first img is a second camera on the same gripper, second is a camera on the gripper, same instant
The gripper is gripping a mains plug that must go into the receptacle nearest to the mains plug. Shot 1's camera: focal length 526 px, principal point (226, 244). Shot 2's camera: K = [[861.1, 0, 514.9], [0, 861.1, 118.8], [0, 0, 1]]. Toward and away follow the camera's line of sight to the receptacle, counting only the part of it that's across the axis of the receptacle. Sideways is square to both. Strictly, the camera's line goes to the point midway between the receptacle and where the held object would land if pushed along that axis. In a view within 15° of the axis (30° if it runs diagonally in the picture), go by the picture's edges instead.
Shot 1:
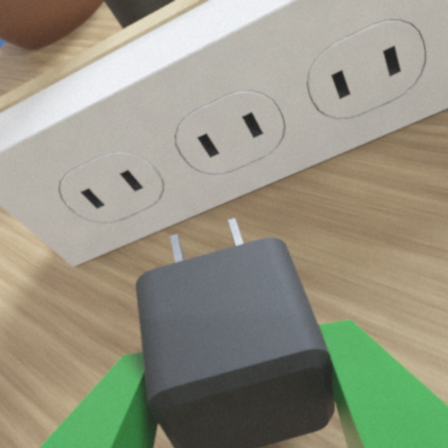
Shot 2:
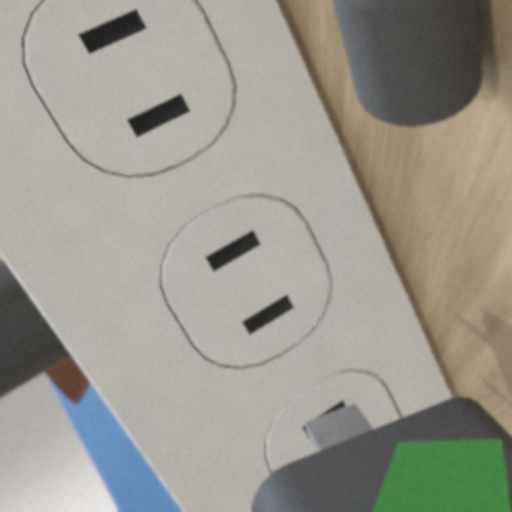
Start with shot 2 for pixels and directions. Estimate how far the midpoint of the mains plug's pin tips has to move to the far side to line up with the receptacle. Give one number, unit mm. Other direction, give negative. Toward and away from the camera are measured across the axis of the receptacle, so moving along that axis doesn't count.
-8.6
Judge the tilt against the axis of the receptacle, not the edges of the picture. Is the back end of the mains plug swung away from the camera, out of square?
No
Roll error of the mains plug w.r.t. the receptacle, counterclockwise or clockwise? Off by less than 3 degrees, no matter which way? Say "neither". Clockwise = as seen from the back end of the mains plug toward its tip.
Clockwise
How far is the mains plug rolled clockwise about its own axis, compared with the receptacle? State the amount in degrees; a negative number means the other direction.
16
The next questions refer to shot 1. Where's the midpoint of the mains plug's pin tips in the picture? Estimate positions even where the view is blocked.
(205, 236)
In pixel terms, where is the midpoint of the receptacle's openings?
(230, 135)
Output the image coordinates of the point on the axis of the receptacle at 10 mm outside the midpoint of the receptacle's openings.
(235, 160)
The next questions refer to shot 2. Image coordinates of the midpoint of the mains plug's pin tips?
(338, 461)
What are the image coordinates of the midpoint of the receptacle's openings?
(251, 283)
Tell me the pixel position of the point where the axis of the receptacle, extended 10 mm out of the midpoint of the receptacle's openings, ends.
(272, 312)
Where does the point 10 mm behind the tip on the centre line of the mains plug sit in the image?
(366, 506)
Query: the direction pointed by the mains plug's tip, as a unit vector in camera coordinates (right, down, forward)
[-0.49, -0.18, 0.85]
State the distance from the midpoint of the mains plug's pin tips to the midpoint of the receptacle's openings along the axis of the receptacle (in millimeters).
33.1 mm
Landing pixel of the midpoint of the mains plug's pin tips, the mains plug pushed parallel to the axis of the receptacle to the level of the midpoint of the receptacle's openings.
(257, 337)
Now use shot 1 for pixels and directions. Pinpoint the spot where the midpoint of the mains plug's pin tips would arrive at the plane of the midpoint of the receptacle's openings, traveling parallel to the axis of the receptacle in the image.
(194, 141)
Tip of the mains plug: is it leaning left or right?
Left.
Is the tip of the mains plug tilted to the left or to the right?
The tip is tilted to the left.
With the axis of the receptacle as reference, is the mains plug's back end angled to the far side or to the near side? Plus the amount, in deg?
Near side, 3 degrees
